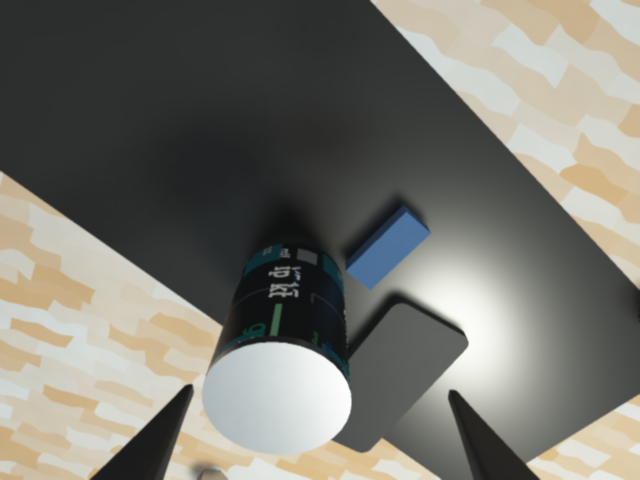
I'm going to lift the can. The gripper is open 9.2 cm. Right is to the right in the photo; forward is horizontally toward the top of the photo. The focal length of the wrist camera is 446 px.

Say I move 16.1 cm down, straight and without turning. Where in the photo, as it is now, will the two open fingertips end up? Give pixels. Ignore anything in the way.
[256, 218] and [390, 221]

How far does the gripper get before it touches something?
About 11.2 cm

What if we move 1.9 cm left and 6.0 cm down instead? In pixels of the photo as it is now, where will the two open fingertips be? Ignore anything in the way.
[188, 298] and [378, 301]

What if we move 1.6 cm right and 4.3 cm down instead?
[254, 319] and [460, 323]
